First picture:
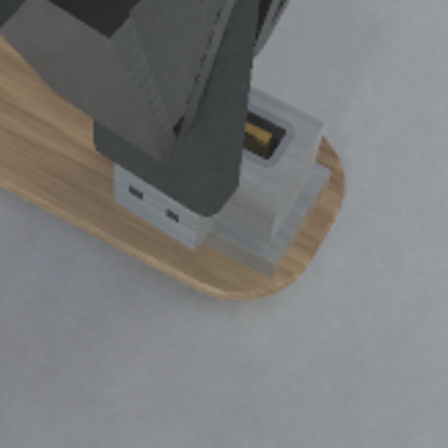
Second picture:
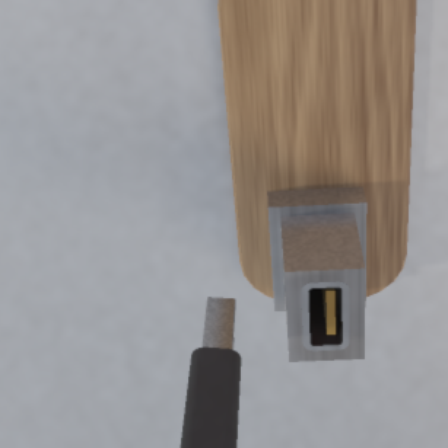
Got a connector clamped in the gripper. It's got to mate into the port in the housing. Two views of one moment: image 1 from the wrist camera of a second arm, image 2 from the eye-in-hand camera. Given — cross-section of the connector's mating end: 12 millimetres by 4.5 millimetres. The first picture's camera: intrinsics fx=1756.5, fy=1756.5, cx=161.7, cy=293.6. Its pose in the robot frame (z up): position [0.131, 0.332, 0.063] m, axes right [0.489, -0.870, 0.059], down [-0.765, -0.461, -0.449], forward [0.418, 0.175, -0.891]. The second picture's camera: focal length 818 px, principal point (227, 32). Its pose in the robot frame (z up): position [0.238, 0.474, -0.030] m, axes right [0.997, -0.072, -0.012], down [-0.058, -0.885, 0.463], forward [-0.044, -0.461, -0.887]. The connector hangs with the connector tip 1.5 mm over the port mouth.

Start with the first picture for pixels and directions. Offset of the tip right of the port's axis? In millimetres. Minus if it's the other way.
-6.9

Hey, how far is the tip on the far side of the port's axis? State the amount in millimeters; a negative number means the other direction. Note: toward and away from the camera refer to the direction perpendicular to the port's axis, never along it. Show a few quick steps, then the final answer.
The first picture: tip at (164, 213), port at (233, 123)
The second picture: tip at (220, 324), port at (325, 317)
Let g be the gap along the axis, d the offset away from the first picture's camera, and s the offset to the right in the first picture
s ≈ -6.9 mm
In the first picture it looks -12.2 mm out along the axis: 0.54 g + 0.84 d + 0.02 s = -12.2
In the second picture it looks -0.3 mm out along the axis: 0.73 g - 0.2 d + 0.65 s = -0.3
Solving: g = 1.5 mm, d = -15.3 mm
=> -15.3

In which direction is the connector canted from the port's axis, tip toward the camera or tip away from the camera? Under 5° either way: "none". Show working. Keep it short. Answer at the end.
Tip at (164, 213)
10 mm back along its center line: (165, 172)
If it were straight, that would be at (169, 171)
The difference has a component of 2.2 px toward the camera
At about 7.37 px/mm, that's 2.2 / 7.37 = 0.3 mm
Its tail end leans asin(0.3 / 10) = 2° that way, so its tip points away from the camera
=> none

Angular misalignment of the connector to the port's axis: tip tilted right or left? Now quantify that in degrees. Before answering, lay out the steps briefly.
Tip at (164, 213)
10 mm back along its center line: (165, 172)
If it were straight, that would be at (169, 171)
The difference has a component of 3.3 px left
At about 8.56 px/mm, that's 3.3 / 8.56 = 0.4 mm
Its tail end leans asin(0.4 / 10) = 2° that way, so its tip points right
=> right, 2°

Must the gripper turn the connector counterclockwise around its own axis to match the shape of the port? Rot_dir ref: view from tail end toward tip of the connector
yes
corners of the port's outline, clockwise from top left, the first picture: (199, 86), (288, 130), (268, 161), (179, 116)
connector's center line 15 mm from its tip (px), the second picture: (214, 405)
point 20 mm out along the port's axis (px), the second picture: (339, 428)
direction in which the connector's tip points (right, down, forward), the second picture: [0.06, -0.44, 0.90]
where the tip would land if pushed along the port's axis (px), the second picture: (220, 317)
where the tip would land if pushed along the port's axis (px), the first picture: (163, 219)
